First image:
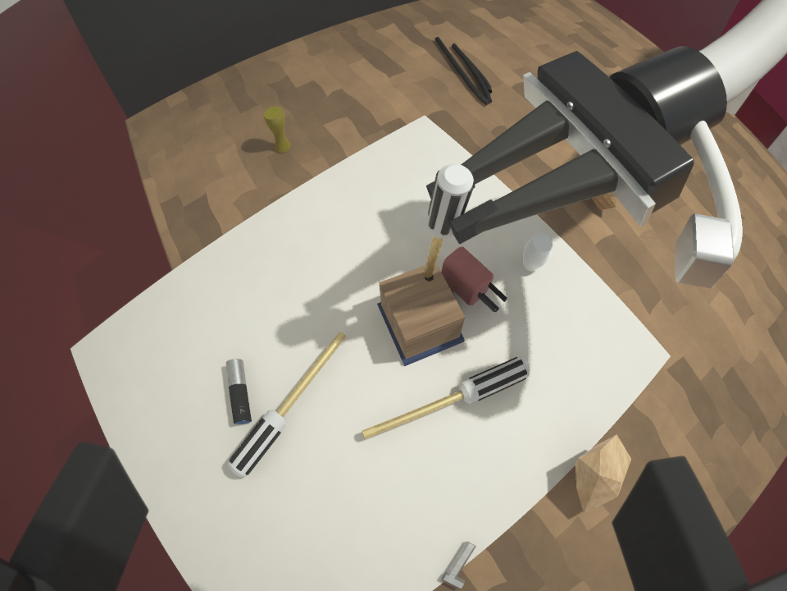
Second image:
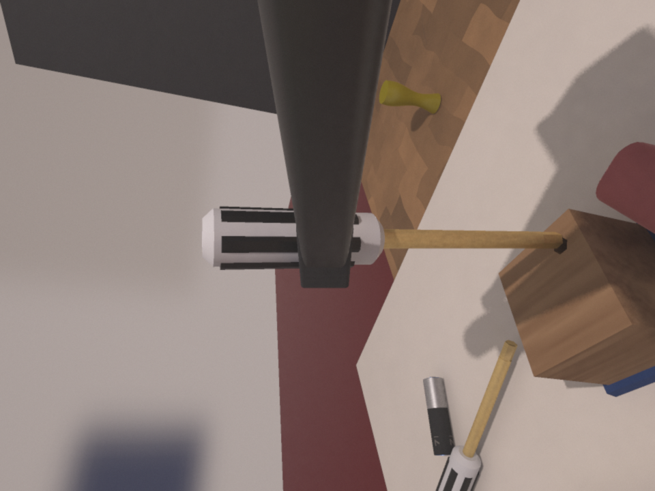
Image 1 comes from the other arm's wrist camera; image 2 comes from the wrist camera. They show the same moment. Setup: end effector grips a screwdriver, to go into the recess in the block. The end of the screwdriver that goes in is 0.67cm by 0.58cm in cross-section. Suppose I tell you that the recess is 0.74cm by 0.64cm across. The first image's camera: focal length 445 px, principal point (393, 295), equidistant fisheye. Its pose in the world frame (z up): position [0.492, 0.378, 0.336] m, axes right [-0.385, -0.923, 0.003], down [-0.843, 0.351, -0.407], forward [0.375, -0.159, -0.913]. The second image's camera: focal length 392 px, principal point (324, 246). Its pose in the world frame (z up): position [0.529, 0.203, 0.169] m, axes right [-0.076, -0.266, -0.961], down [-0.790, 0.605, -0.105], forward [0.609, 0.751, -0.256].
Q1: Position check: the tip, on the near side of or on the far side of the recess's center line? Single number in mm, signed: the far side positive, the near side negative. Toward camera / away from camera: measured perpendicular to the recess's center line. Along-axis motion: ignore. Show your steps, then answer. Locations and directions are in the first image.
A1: The first image: tip at (427, 274), recess at (429, 277)
The second image: tip at (556, 240), recess at (560, 245)
Let g be the gap along the axis, d the offset away from the first image's camera, and s the offset to the right in the first image
s ≈ -1.2 mm
In the first image it looks 2.3 mm out along the axis: 0.51 g + 0.86 d = 2.3
In the second image it looks 1.7 mm out along the axis: 0.74 g + 0.2 d - 0.65 s = 1.7
Solving: g = 0.6 mm, d = 2.3 mm
Final answer: 2.3
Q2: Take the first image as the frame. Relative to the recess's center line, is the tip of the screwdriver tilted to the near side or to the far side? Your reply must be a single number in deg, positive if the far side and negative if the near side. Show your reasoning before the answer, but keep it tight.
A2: Tip at (427, 274)
50 mm back along its center line: (435, 247)
If it were straight, that would be at (430, 235)
The difference has a component of 11.0 px to the near side
At about 1.26 px/mm, that's 11.0 / 1.26 = 8.7 mm
Its back end leans asin(8.7 / 50) = 10° that way, so its tip points to the far side
Final answer: 10
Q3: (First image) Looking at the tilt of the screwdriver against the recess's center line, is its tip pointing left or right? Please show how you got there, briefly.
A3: Tip at (427, 274)
50 mm back along its center line: (435, 247)
If it were straight, that would be at (430, 235)
The difference has a component of 5.7 px right
At about 1.54 px/mm, that's 5.7 / 1.54 = 3.7 mm
Its back end leans asin(3.7 / 50) = 4° that way, so its tip points left
Final answer: Left
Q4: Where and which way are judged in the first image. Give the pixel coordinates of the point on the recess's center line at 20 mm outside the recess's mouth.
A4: (430, 263)
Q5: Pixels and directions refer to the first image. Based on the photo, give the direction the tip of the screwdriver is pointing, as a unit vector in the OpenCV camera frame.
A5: [-0.03, 0.30, 0.95]
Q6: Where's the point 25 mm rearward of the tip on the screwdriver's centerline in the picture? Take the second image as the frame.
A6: (506, 239)
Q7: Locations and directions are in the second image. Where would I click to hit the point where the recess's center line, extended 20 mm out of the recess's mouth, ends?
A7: (517, 237)
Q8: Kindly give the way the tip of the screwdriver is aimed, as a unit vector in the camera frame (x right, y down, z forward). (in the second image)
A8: [0.95, 0.00, 0.31]
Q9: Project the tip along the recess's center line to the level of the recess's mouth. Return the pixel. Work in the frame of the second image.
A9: (558, 240)
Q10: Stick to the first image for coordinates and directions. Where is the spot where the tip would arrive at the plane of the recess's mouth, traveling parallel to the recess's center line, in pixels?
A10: (427, 274)
